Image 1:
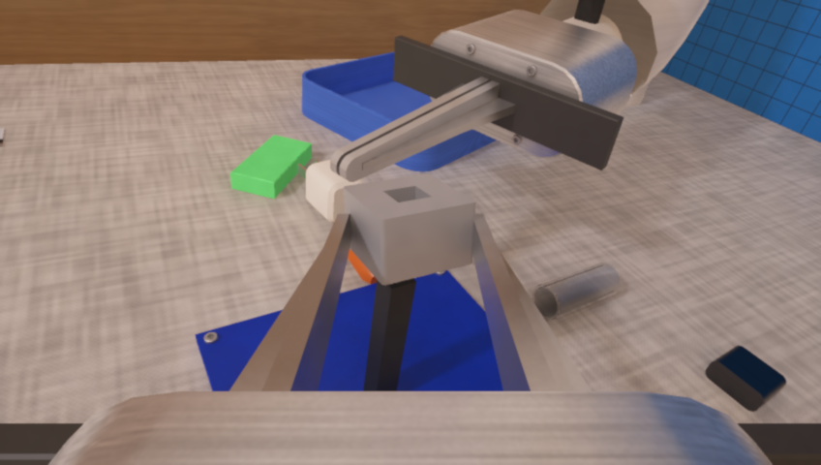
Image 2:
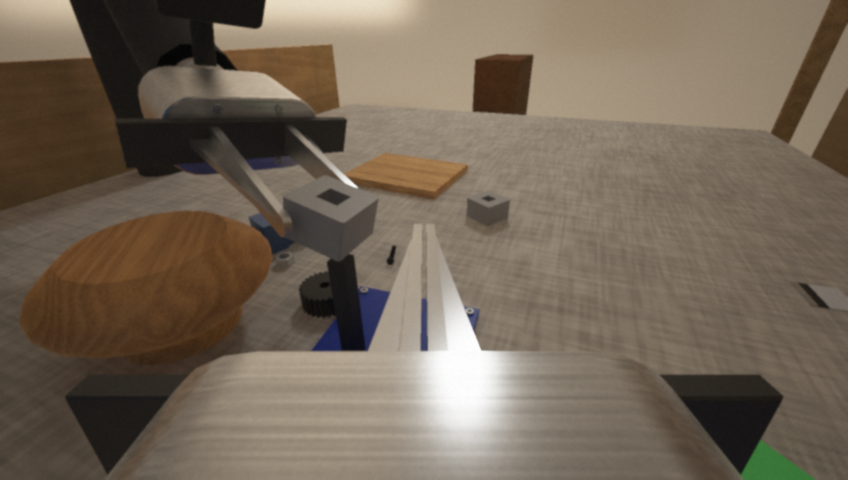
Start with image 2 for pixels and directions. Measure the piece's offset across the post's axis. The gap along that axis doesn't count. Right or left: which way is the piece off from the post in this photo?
It's off to the left.

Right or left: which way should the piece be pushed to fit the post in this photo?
It should be pushed to the right.

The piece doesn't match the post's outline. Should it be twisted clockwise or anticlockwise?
anticlockwise

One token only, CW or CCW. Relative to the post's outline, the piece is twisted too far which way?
CW

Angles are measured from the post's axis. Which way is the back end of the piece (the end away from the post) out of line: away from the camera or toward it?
Toward it

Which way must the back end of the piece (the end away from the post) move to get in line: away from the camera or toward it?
Away from the camera

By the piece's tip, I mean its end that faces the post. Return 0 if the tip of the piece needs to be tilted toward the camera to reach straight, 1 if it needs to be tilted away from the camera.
0

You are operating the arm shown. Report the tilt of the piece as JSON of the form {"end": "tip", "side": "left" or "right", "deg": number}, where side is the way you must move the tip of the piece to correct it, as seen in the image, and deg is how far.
{"end": "tip", "side": "right", "deg": 12}

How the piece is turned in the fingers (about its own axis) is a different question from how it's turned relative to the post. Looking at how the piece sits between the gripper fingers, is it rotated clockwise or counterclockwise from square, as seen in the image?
Counterclockwise

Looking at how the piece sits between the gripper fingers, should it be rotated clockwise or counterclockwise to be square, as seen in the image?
Clockwise

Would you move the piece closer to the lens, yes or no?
Yes

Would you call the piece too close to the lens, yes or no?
No
